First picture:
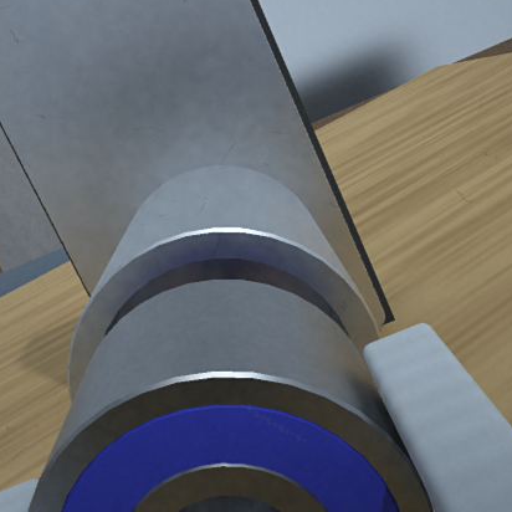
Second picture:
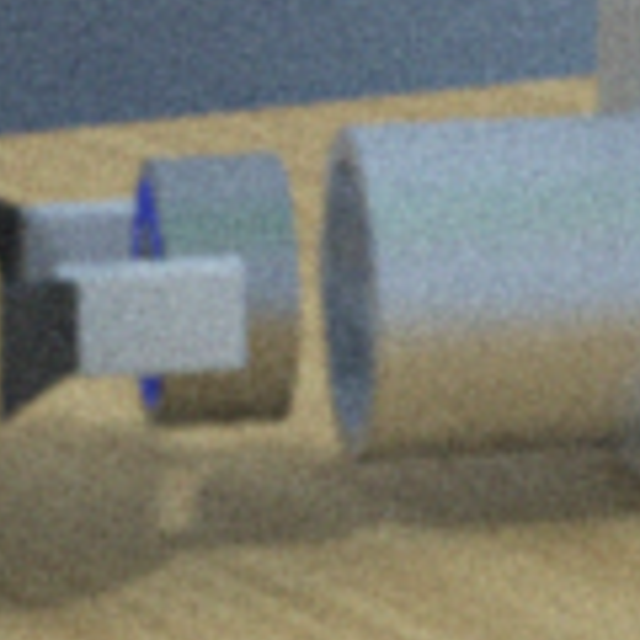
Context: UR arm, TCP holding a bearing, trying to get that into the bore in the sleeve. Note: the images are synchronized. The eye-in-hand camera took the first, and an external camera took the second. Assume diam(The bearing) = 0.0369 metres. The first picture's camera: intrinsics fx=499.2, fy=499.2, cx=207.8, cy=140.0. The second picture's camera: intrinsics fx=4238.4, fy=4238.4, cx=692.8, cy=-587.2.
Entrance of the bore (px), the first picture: (226, 383)
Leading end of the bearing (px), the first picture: (226, 419)
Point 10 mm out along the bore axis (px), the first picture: (227, 433)
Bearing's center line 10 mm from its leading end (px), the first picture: (228, 486)
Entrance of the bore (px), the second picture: (346, 293)
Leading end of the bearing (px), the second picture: (278, 286)
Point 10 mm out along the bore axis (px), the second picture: (275, 297)
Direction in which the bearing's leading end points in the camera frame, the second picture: [0.97, 0.00, 0.26]
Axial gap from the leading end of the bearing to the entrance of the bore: 9.7 mm
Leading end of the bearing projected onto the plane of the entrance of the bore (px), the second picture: (347, 282)
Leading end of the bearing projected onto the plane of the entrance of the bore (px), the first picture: (225, 372)

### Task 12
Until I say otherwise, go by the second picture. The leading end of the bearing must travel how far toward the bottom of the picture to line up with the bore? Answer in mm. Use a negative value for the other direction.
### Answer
1.5

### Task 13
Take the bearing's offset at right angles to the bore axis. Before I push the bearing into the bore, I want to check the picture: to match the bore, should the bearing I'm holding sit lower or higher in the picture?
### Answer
lower

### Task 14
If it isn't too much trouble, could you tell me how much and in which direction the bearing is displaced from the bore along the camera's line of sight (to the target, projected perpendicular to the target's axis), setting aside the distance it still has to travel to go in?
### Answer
0.9 mm toward the camera

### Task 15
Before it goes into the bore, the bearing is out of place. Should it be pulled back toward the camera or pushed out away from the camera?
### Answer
Pushed out

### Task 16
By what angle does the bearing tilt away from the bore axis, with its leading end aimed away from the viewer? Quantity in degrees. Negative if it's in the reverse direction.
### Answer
-0.2
